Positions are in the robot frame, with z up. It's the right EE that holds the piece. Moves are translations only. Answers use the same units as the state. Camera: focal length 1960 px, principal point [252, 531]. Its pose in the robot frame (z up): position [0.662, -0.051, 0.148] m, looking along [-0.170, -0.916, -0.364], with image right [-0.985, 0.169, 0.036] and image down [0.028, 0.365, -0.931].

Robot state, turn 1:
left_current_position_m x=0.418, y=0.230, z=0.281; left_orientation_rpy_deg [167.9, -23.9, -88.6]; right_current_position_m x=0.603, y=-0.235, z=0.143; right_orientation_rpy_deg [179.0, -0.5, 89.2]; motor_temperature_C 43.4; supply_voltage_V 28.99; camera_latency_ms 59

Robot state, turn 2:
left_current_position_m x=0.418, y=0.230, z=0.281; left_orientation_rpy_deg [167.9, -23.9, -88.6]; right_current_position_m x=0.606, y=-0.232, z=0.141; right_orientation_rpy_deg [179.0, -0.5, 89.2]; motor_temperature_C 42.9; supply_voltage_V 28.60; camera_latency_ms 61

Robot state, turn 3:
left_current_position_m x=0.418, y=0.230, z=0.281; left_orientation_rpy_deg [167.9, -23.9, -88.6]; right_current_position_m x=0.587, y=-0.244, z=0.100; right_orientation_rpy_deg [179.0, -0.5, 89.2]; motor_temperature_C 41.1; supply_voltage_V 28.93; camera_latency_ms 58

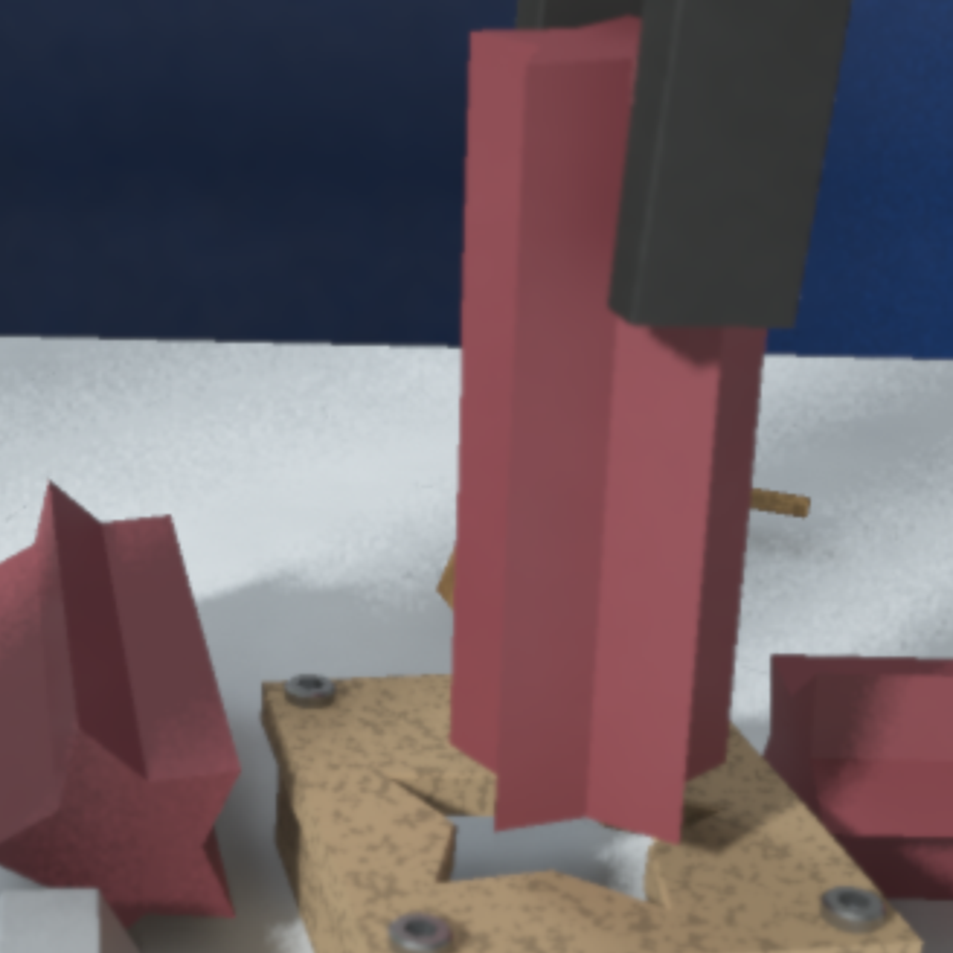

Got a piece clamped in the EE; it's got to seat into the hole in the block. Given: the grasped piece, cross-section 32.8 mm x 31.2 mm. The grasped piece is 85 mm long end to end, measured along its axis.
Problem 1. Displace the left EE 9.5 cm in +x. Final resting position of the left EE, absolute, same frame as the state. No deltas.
x=0.513, y=0.230, z=0.281
